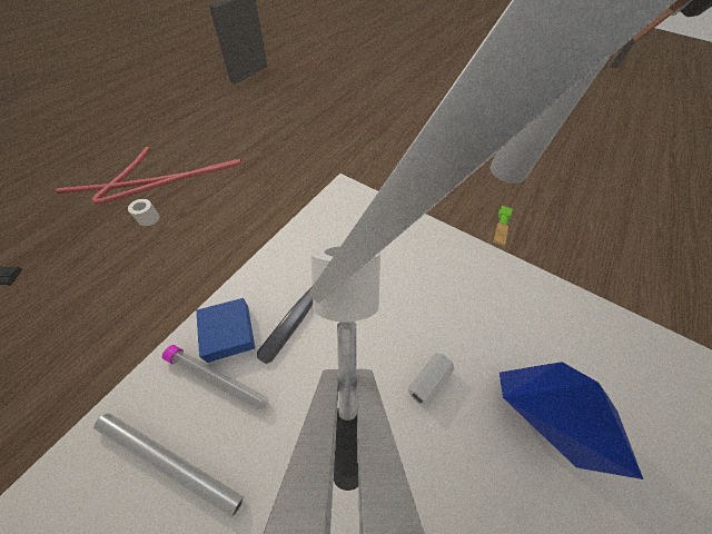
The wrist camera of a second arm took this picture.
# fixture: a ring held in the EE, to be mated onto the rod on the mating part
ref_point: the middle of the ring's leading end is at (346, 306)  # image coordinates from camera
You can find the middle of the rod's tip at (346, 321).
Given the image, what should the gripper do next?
It's lined up and straight, so push it straight on.
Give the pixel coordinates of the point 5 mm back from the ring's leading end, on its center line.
(346, 293)
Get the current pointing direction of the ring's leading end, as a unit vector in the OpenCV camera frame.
[0.00, 0.94, 0.33]
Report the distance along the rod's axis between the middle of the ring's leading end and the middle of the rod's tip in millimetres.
5.8 mm
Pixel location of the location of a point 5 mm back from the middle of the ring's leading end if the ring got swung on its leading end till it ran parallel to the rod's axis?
(346, 293)
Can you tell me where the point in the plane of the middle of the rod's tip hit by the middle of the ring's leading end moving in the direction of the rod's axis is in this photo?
(346, 321)
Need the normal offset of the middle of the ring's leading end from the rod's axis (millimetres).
0.1
